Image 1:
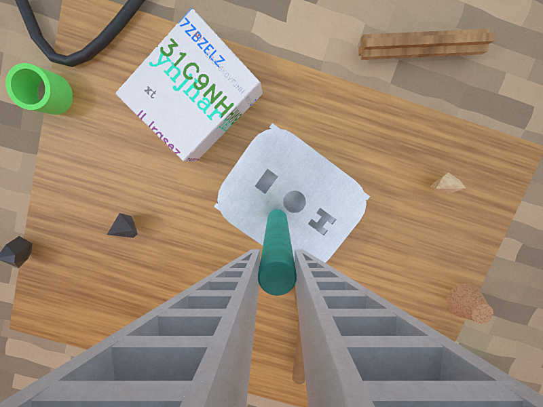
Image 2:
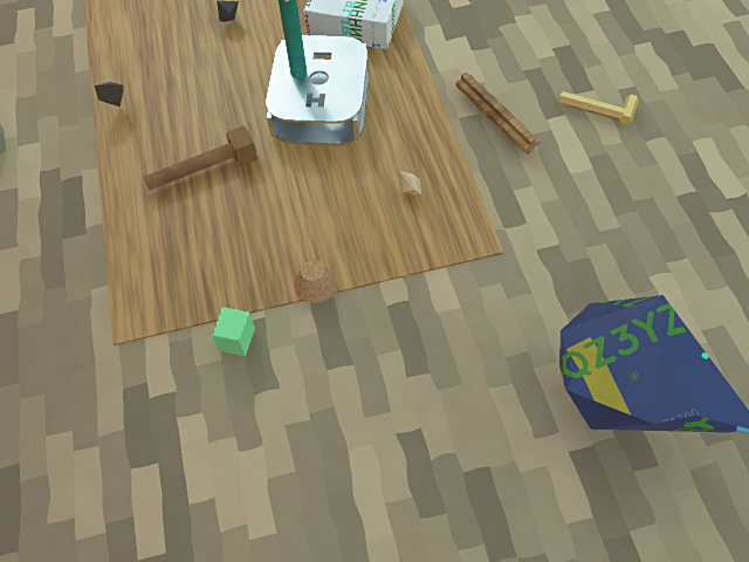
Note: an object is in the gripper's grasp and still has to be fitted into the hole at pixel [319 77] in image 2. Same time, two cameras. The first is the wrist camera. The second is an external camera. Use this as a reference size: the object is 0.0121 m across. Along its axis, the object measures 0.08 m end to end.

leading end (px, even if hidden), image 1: (277, 218)
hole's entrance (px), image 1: (294, 201)
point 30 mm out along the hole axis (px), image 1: (298, 211)
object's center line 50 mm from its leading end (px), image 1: (277, 245)
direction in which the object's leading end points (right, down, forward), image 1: [0.00, -0.16, 0.99]
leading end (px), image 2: (298, 73)
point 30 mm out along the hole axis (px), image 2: (314, 44)
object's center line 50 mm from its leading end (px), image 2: (290, 16)
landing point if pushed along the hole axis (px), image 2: (299, 74)
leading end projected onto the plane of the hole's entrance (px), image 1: (277, 218)

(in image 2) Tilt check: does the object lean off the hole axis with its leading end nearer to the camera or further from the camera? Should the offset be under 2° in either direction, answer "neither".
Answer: neither

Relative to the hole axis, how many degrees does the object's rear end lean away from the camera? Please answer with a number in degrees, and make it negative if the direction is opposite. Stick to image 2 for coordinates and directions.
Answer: 0

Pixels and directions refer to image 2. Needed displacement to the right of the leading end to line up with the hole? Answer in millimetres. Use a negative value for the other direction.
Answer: 13.7

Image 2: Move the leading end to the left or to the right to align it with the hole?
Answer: right

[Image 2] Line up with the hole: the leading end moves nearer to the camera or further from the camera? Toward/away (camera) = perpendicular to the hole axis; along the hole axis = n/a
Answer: nearer

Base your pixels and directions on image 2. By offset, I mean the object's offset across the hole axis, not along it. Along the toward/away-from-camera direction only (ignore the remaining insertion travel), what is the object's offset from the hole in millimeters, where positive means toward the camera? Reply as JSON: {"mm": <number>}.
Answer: {"mm": -5.7}

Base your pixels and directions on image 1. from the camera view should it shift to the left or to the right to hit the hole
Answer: to the right

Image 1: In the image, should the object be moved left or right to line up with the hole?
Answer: Right
